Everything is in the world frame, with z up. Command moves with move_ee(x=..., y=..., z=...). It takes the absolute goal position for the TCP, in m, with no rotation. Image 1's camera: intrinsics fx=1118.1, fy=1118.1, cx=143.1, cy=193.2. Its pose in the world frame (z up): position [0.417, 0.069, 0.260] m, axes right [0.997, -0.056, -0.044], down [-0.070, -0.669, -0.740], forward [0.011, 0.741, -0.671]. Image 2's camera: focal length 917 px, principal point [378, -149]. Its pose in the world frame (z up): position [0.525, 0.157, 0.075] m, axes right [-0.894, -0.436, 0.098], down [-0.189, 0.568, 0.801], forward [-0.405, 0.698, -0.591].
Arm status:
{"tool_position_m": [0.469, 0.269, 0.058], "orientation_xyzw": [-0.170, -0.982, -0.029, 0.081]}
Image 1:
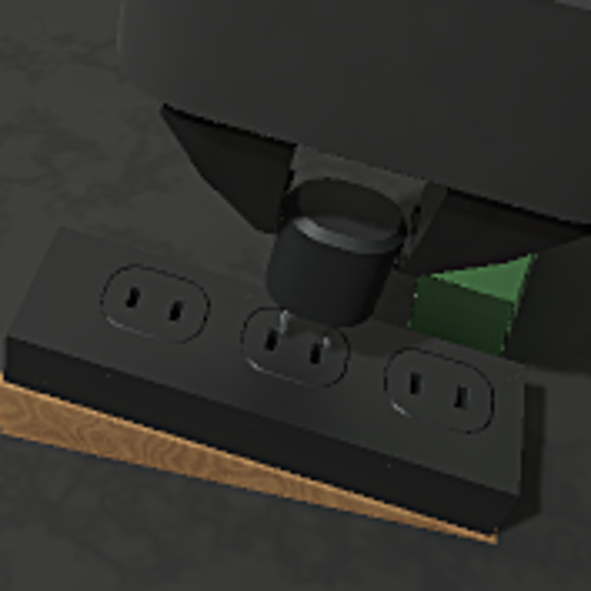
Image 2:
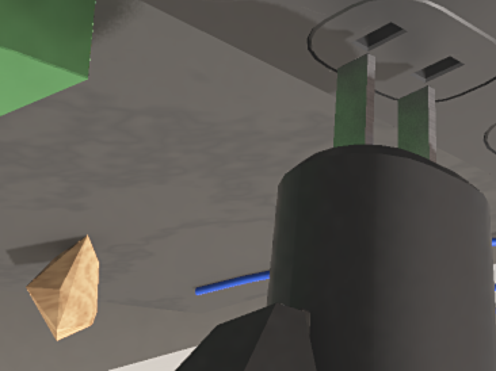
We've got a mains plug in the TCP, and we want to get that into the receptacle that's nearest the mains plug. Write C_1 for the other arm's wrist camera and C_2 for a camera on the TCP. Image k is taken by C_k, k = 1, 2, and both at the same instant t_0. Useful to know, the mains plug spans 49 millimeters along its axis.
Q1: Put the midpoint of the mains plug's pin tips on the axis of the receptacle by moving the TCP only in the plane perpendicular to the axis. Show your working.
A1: Now at [0.469, 0.269, 0.058]
Move by [-0.002, -0.002, 0.000]
x: 0.469 - 0.002 = 0.467
y: 0.269 - 0.002 = 0.267
z: 0.058 + 0.000 = 0.058
=> move_ee(x=0.467, y=0.267, z=0.058)
